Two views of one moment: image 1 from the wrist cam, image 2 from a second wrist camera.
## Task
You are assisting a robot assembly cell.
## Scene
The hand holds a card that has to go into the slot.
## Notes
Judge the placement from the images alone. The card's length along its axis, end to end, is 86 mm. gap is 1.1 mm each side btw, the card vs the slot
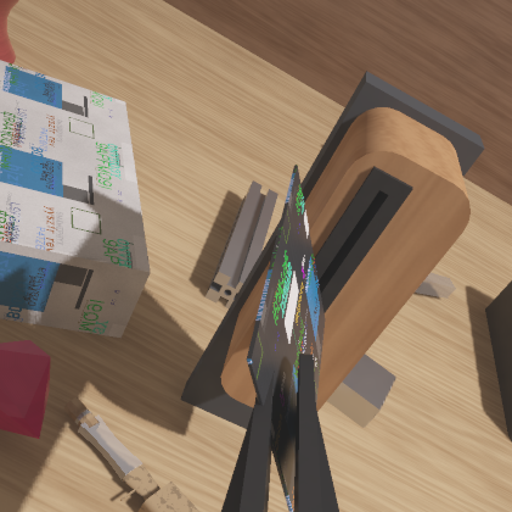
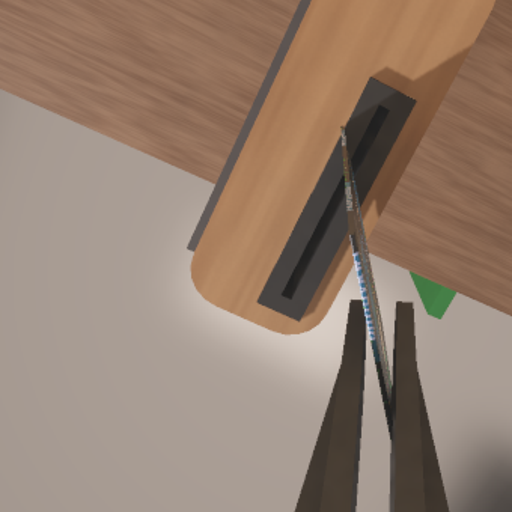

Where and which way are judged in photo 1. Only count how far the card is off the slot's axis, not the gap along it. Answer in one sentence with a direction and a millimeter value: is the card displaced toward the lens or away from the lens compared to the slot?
It is displaced 5.4 mm toward the lens.

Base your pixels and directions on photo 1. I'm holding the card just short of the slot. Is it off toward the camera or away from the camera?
It's off toward the camera.

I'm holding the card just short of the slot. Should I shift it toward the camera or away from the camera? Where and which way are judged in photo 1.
I should shift it away from the camera.

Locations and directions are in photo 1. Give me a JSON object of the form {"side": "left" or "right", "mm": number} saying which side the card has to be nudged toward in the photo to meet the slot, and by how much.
{"side": "right", "mm": 7.8}

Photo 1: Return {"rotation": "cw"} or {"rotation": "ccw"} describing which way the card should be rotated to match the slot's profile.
{"rotation": "cw"}

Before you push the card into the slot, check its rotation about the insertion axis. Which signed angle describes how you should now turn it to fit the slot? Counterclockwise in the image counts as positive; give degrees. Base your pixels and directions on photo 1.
-37.8°

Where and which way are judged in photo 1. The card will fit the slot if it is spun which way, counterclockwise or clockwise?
clockwise

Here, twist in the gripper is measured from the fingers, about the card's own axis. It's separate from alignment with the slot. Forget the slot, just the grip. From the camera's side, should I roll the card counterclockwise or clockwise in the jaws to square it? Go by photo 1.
clockwise
